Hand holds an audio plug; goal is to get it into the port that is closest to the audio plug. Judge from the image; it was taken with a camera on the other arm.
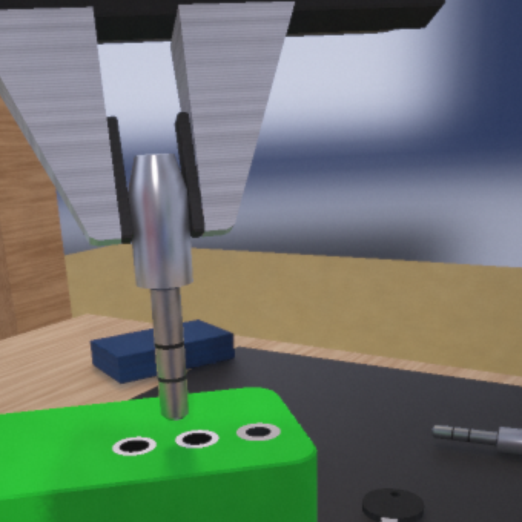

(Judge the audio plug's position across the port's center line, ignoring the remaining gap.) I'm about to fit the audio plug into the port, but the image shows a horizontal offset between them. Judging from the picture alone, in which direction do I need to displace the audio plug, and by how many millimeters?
Right, 4 mm.
